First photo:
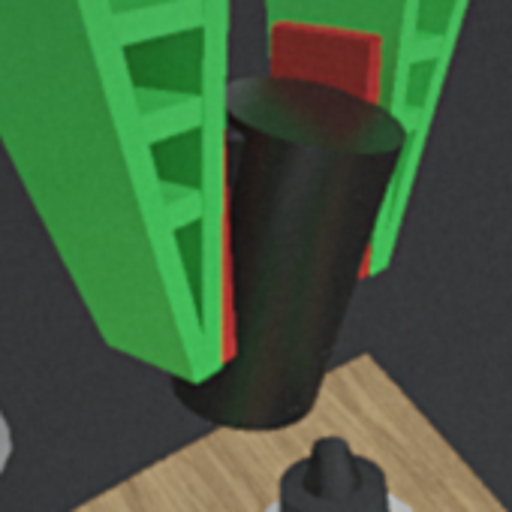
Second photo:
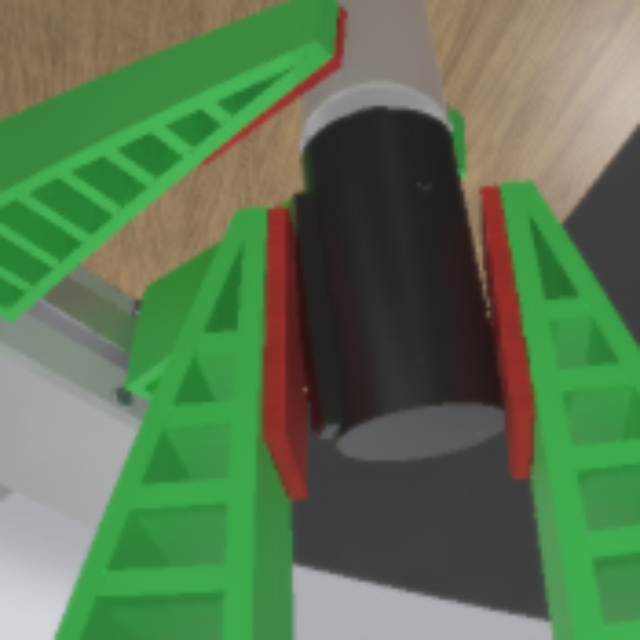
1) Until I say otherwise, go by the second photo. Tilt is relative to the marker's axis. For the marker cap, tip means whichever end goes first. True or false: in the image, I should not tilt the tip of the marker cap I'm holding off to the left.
True
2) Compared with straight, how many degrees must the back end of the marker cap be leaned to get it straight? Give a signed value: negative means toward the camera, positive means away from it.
-19.7°
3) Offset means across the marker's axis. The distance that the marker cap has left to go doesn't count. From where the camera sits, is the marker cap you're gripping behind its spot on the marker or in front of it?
In front
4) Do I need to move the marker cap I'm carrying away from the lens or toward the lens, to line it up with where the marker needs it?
I need to move it away from the lens.
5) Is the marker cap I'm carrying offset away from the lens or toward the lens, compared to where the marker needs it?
It's offset toward the lens.
